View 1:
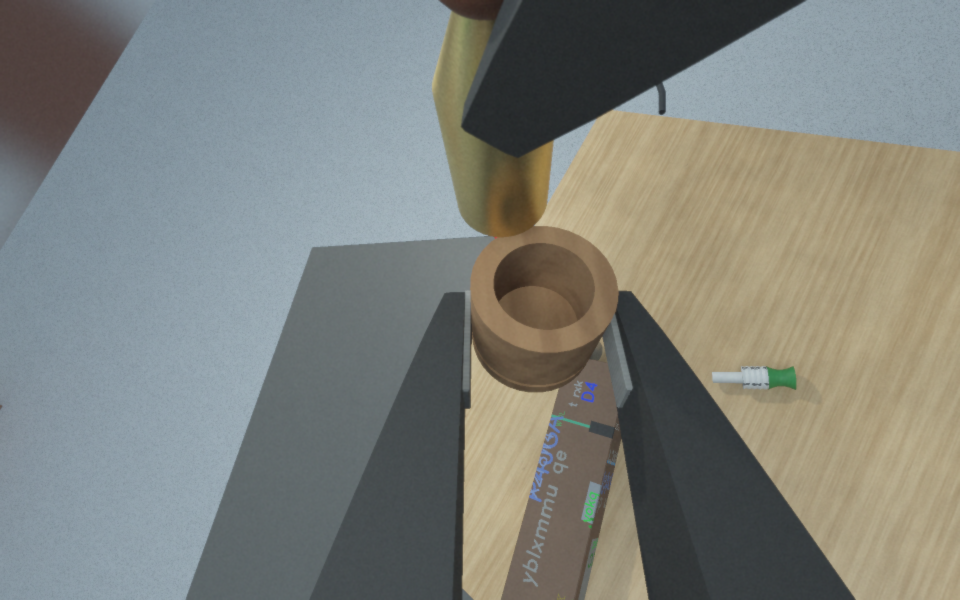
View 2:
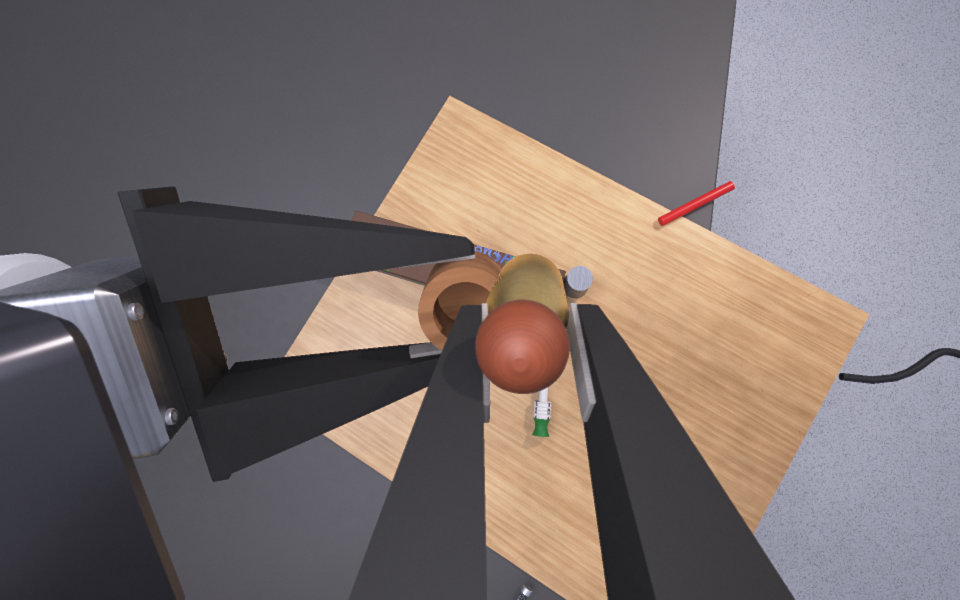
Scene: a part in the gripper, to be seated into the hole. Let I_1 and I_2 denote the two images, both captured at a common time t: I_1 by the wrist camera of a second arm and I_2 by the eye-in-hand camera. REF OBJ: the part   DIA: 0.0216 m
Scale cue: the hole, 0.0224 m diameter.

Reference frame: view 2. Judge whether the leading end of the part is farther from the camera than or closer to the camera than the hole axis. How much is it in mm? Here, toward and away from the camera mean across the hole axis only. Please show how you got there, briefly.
View 2: leading end at (529,285), hole at (465,313)
View 1: leading end at (502,198), hole at (544,284)
Let g be the gap along the axis, d the offset away from view 2's camera, and s the offset to the right in view 2
s ≈ 22.5 mm
In view 2 it looks -10.4 mm out along the axis: 0.35 g + 0.92 d - 0.2 s = -10.4
In view 1 it looks 17.6 mm out along the axis: 0.53 g + 0.27 d + 0.8 s = 17.6
Solving: g = 3.1 mm, d = -7.6 mm
Final answer: Closer, 7.6 mm
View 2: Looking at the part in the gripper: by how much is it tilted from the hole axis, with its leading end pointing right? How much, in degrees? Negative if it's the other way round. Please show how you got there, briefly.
Leading end at (529,285)
50 mm back along its center line: (523,335)
If it were straight, that would be at (555,350)
The difference has a component of 29.7 px left
At about 4.52 px/mm, that's 29.7 / 4.52 = 6.6 mm
Its tail end leans asin(6.6 / 50) = 8° that way, so its leading end points right
Final answer: +8
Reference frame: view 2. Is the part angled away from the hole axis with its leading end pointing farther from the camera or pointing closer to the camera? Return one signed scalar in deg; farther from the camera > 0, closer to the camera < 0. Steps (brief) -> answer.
Leading end at (529,285)
50 mm back along its center line: (523,335)
If it were straight, that would be at (555,350)
The difference has a component of 17.9 px closer to the camera
At about 4.12 px/mm, that's 17.9 / 4.12 = 4.3 mm
Its tail end leans asin(4.3 / 50) = 5° that way, so its leading end points farther from the camera
Final answer: +5
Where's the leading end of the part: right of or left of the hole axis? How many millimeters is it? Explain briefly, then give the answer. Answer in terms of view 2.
Leading end at (529,285), hole at (465,313)
Gap along the axis ≈ 3.0 mm
Pushed straight in, it lands at (528,283)
Its miss has a component of 66.5 px right
Scale that way ≈ 2.95 px/mm
Offset = 66.5 / 2.95 = 22.5 mm
Final answer: Right, 22.5 mm
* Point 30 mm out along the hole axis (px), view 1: (566,187)
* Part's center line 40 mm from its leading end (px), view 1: (493,51)
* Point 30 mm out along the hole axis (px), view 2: (463,350)
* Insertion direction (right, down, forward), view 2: [-0.02, -0.32, 0.95]
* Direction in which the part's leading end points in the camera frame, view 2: [0.12, -0.25, 0.96]
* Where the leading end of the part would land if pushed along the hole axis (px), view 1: (501,207)
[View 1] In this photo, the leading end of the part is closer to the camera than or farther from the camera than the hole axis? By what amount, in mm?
Farther, 20.4 mm
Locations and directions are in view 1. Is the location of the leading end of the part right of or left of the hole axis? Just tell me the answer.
Left
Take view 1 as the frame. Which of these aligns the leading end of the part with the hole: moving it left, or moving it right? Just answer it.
Right
